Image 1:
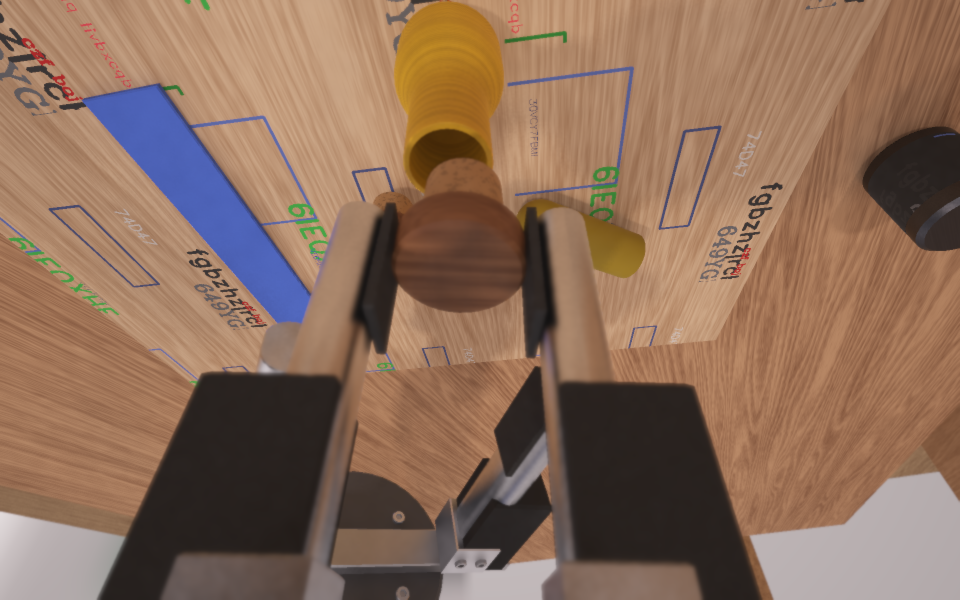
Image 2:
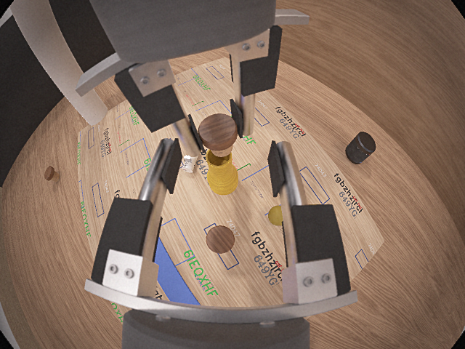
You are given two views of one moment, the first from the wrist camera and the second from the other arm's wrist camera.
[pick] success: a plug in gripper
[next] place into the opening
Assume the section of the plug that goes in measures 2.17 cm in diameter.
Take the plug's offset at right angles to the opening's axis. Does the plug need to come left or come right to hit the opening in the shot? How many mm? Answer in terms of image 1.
Left, 4.3 mm
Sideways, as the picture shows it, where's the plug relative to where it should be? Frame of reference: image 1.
Too far right
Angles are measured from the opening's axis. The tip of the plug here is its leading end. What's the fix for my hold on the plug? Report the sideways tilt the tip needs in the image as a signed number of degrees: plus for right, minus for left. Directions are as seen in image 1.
-3°
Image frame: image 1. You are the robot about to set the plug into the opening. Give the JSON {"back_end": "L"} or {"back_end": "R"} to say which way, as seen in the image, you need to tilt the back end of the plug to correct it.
{"back_end": "R"}
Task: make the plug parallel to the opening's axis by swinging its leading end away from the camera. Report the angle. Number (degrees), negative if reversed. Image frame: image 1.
0
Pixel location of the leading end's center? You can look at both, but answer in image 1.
(464, 191)
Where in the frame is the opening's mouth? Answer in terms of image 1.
(448, 165)
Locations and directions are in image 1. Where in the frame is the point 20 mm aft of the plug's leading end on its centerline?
(460, 243)
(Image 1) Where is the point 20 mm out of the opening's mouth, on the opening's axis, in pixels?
(447, 210)
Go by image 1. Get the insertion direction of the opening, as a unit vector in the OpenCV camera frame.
[-0.04, -0.77, 0.63]
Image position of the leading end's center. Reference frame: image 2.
(221, 147)
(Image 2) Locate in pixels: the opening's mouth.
(218, 155)
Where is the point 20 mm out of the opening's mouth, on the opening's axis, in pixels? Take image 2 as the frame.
(216, 144)
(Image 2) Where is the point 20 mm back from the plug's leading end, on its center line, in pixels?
(218, 134)
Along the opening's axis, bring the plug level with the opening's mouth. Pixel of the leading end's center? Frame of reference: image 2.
(222, 153)
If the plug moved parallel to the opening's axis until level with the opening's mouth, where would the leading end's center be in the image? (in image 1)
(463, 164)
